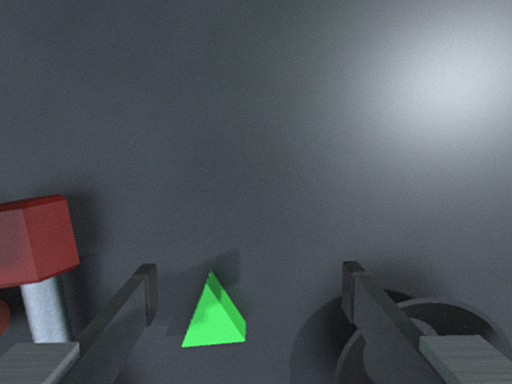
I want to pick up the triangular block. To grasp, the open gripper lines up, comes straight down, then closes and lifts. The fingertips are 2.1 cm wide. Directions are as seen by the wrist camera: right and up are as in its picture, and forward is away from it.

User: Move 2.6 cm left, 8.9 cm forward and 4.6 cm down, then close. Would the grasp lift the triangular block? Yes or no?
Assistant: Yes
